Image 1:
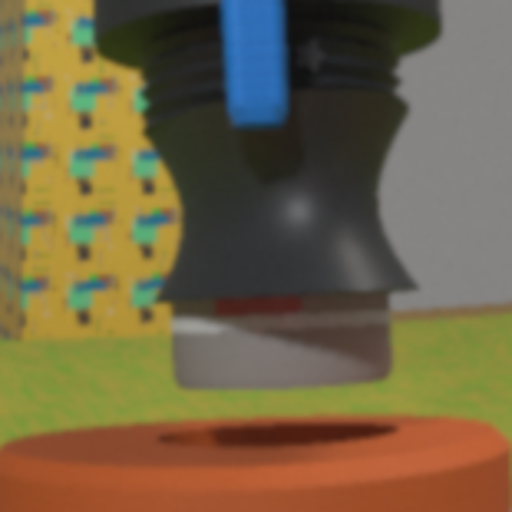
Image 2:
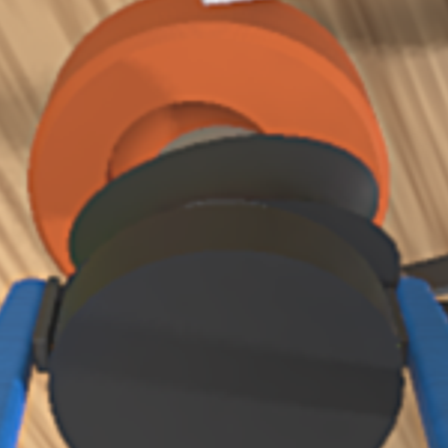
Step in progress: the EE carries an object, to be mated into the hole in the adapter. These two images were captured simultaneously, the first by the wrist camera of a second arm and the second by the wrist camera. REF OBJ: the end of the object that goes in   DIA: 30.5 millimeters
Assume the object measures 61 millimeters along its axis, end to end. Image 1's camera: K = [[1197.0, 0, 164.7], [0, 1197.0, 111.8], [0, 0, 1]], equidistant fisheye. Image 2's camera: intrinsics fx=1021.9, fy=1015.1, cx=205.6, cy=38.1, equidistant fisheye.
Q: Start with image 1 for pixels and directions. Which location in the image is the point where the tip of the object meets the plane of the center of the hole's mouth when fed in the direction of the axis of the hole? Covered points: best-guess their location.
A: (285, 437)
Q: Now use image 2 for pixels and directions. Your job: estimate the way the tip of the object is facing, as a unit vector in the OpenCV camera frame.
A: [0.00, -0.34, 0.94]
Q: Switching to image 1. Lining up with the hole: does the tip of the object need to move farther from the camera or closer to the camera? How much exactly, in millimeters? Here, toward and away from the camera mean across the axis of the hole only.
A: Farther, 5.2 mm
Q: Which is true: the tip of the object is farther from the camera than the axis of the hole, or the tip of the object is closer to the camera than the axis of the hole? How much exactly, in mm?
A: Closer, 5.2 mm
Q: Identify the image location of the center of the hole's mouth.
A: (278, 434)
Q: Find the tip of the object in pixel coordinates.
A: (283, 383)
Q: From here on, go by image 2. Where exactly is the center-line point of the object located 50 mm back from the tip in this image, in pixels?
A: (225, 354)
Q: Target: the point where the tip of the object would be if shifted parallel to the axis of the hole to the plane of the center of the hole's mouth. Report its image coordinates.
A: (220, 176)
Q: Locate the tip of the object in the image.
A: (221, 194)
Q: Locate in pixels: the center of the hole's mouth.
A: (194, 180)
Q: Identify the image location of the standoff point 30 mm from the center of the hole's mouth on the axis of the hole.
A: (192, 261)
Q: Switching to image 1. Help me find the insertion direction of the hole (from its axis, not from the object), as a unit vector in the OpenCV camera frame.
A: [0.03, 0.98, -0.17]
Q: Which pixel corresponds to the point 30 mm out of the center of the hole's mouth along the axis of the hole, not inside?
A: (270, 225)
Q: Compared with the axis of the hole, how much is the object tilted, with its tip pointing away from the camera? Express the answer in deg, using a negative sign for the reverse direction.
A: 0.0
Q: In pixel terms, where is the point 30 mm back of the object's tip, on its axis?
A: (274, 168)
